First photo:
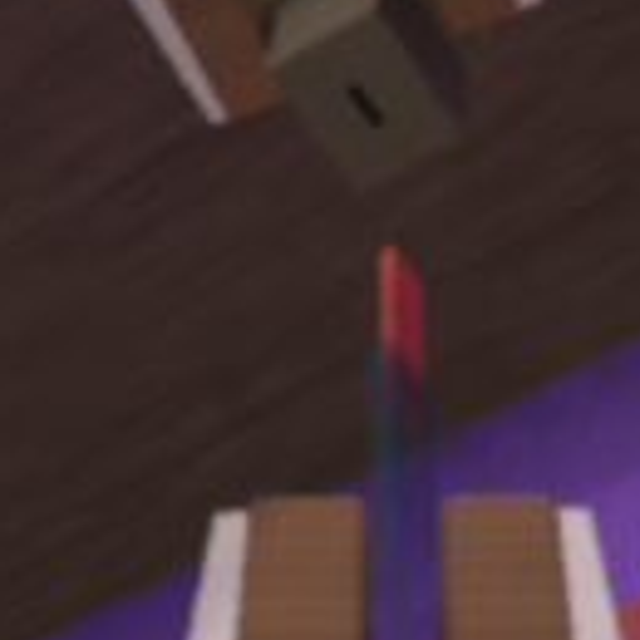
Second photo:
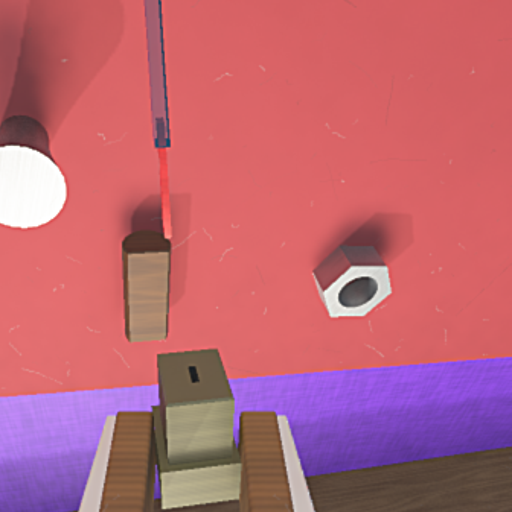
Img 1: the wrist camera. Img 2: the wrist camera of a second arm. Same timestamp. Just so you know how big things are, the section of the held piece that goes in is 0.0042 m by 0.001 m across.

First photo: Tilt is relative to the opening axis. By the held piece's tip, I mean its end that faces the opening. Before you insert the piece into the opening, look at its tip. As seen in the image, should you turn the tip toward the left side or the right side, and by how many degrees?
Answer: The right side, 3 degrees
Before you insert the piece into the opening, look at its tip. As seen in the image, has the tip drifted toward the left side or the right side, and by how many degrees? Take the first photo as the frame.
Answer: The left side, 3 degrees
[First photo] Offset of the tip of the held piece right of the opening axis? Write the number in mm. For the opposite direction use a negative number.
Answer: 4.4
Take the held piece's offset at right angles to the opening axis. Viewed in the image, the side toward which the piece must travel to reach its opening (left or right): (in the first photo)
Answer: Left
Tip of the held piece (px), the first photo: (401, 267)
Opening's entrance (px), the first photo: (365, 106)
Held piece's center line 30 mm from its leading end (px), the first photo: (404, 543)
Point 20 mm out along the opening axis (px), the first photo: (348, 223)
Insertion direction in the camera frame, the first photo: [0.03, -0.53, 0.85]
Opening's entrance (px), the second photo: (193, 374)
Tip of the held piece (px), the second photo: (167, 232)
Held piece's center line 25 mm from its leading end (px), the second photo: (155, 48)
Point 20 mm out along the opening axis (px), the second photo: (193, 273)
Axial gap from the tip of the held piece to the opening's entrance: 25.9 mm
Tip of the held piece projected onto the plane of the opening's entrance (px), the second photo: (171, 367)
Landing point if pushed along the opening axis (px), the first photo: (415, 109)
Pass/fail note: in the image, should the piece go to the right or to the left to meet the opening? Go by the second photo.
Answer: To the right
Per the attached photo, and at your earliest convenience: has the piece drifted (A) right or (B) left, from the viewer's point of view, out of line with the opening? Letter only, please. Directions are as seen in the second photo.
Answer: B
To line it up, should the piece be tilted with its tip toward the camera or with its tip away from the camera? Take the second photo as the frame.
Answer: Tilt it 3° with its tip away from the camera.
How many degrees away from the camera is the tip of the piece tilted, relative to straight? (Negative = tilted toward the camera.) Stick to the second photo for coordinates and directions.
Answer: -3°
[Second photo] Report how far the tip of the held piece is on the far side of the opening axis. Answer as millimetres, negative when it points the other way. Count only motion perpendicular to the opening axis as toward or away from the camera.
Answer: 2.1
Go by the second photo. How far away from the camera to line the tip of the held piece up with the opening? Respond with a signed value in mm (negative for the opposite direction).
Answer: -2.1
